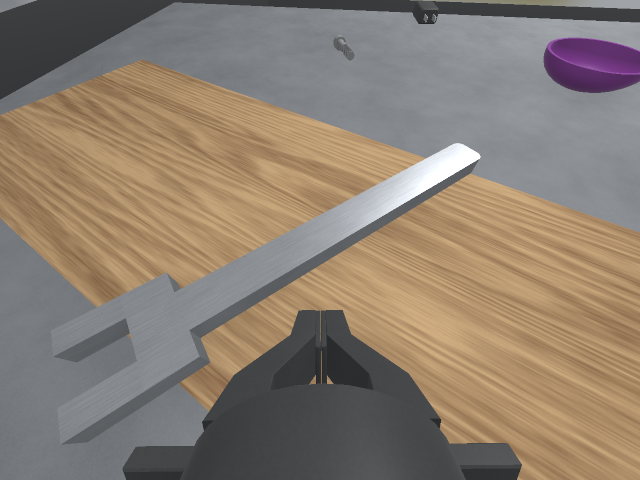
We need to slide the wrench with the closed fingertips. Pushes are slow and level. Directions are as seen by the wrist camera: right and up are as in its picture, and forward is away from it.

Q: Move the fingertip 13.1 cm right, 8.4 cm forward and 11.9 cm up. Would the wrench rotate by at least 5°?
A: No.
